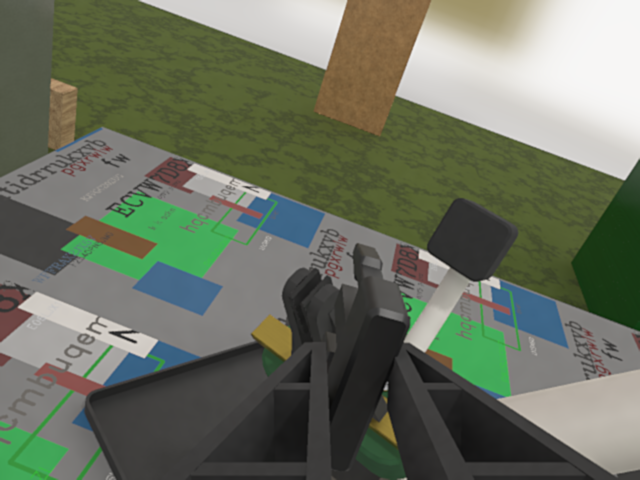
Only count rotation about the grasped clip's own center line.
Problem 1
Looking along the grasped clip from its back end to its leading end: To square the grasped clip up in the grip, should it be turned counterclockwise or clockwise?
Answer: counterclockwise

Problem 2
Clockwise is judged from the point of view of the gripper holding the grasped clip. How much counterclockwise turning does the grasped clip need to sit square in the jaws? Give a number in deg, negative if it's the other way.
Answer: +17

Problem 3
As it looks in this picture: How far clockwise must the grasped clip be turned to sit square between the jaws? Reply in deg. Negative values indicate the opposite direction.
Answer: -17

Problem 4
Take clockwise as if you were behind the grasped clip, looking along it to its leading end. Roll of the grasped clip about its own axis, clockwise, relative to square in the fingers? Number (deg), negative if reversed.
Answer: +17

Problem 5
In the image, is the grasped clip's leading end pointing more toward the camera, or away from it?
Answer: away
